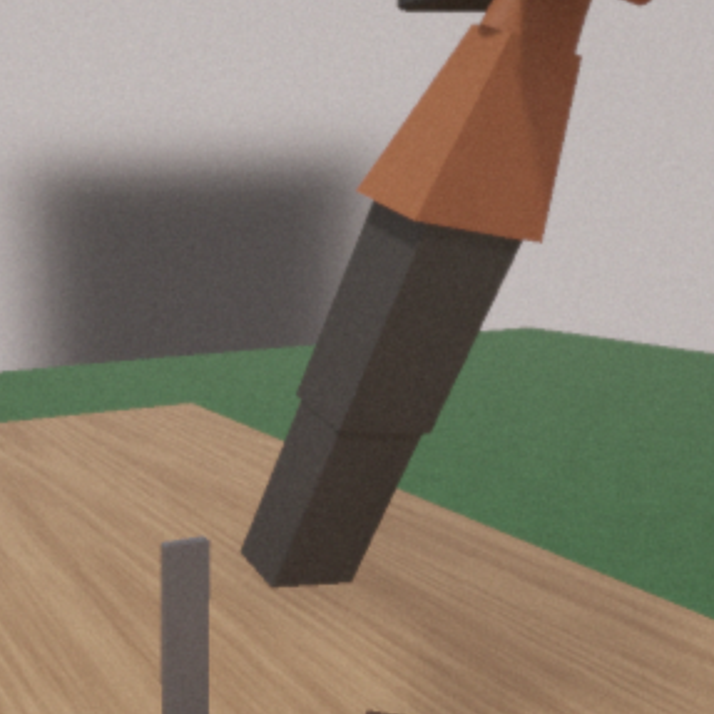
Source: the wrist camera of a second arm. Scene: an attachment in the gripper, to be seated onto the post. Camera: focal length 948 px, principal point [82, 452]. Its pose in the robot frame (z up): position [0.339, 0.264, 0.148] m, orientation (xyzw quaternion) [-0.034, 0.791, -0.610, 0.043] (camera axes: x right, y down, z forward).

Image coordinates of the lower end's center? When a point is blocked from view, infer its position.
[295, 568]

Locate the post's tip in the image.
[185, 539]

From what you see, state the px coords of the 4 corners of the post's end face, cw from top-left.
[163, 541], [203, 535], [206, 537], [166, 543]

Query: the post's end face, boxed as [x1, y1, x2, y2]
[163, 535, 206, 543]

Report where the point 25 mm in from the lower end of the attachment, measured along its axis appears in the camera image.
[363, 413]

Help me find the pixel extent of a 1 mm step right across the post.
6.2

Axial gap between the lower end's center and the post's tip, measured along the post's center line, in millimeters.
2 mm

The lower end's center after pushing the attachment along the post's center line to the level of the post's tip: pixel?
[294, 584]

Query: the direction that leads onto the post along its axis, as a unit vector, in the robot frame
[0.00, 0.00, -1.00]

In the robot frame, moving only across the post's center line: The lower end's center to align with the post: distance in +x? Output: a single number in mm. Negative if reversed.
16

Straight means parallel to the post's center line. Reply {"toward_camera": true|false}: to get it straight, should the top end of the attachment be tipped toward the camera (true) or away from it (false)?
{"toward_camera": false}

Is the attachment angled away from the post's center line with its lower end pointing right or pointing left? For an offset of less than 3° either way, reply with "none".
Left

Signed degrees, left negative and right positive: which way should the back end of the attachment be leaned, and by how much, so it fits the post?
-18°

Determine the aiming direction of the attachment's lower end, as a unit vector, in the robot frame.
[0.30, -0.18, -0.94]

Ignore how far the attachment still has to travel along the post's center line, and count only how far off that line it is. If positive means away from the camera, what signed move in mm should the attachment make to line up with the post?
+17 mm

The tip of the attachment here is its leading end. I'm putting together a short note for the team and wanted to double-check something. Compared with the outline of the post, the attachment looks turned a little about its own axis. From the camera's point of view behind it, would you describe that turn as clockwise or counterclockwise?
Counterclockwise

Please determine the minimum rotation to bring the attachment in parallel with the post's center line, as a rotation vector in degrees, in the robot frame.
[11, 18, 0]
